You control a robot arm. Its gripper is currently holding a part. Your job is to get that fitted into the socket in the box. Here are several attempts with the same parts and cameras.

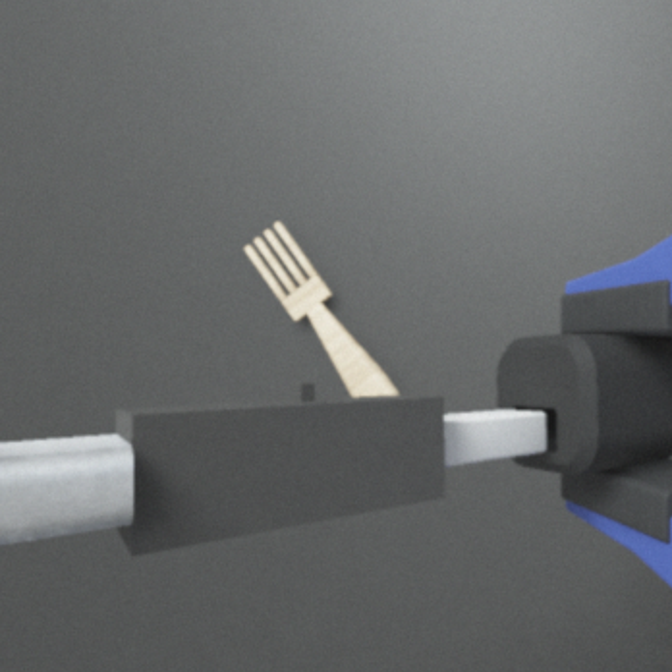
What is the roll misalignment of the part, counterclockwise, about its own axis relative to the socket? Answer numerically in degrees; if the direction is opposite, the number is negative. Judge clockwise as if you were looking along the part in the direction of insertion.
0

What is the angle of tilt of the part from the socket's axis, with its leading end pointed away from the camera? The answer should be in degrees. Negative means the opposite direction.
0

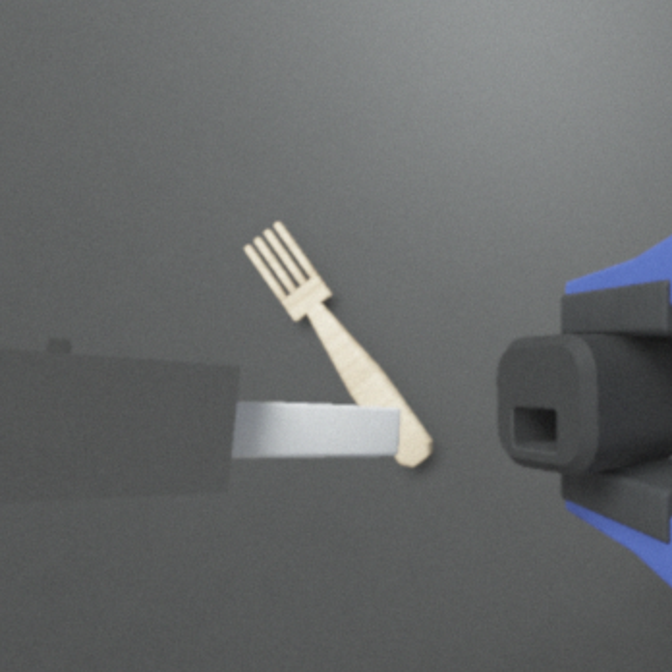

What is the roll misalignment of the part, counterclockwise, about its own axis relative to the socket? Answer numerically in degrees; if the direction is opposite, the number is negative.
6

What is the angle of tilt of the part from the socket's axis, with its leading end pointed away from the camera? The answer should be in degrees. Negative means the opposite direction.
-1
